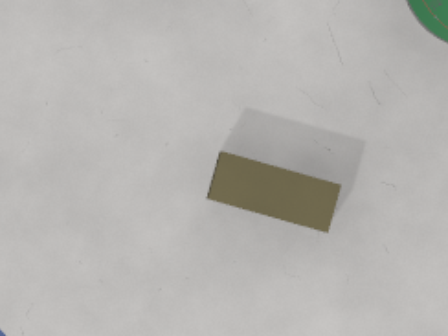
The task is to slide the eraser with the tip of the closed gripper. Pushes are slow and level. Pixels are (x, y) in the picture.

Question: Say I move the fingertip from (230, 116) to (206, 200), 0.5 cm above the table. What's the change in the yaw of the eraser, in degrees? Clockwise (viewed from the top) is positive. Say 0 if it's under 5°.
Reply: -44
